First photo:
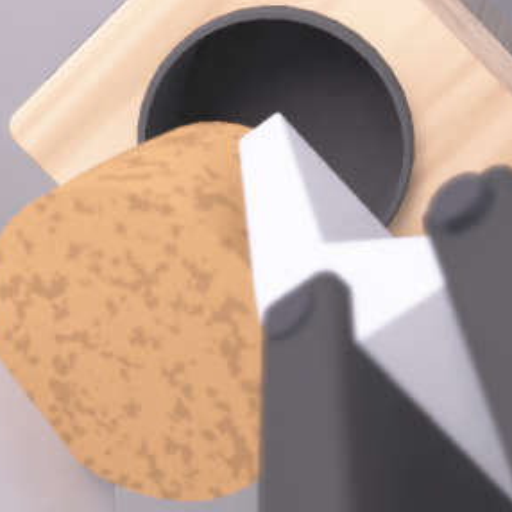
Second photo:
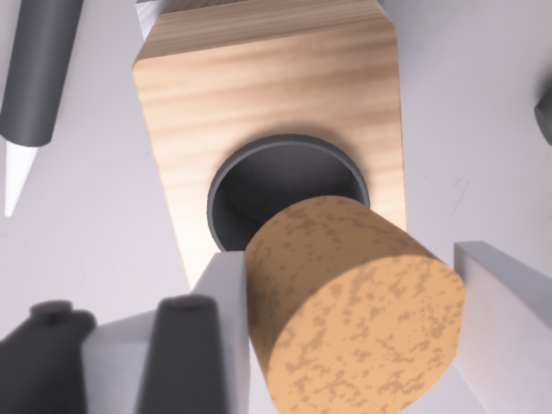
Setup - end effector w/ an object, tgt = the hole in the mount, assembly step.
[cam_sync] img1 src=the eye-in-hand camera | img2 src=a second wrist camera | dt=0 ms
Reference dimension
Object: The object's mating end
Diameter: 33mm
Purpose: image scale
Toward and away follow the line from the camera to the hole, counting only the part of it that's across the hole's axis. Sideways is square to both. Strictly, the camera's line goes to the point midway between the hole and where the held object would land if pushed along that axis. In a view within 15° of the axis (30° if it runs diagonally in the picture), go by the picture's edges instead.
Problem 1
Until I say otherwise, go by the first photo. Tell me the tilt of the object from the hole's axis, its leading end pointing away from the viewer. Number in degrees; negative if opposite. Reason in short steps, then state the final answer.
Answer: Leading end at (236, 243)
20 mm back along its center line: (150, 331)
If it were straight, that would be at (201, 305)
The difference has a component of 53.1 px away from the viewer
At about 9.31 px/mm, that's 53.1 / 9.31 = 5.7 mm
Its rear end leans asin(5.7 / 20) = 17° that way, so its leading end points toward the viewer
Final answer: -17
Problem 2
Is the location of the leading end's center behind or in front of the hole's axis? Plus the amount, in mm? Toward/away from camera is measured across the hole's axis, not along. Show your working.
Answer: The first photo: leading end at (236, 243), hole at (272, 147)
The second photo: leading end at (313, 265), hole at (288, 214)
Let g be the gap along the axis, d the offset away from the first photo's camera, and s the offset to the right in the first photo
s ≈ 2.1 mm
In the first photo it looks 11.3 mm out along the axis: 0.28 g + 0.96 d - 0.02 s = 11.3
In the second photo it looks 9.8 mm out along the axis: 0.51 g - 0.29 d - 0.81 s = 9.8
Solving: g = 25.1 mm, d = 4.5 mm
Final answer: Behind, 4.5 mm
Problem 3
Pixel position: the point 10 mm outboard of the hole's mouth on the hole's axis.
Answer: (260, 167)
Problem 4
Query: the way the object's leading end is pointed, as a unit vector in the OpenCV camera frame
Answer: [0.44, -0.36, 0.82]
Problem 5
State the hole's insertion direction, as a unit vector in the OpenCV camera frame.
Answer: [0.19, -0.21, 0.96]
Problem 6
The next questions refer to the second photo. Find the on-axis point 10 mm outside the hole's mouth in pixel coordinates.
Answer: (290, 239)
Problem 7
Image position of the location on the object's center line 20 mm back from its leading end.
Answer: (362, 335)
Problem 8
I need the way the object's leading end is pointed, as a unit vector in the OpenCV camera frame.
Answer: [-0.35, -0.48, 0.80]
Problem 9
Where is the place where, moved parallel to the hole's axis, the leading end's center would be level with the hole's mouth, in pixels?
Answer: (304, 199)
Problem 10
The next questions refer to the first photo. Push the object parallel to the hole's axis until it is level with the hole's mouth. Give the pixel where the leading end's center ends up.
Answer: (268, 185)
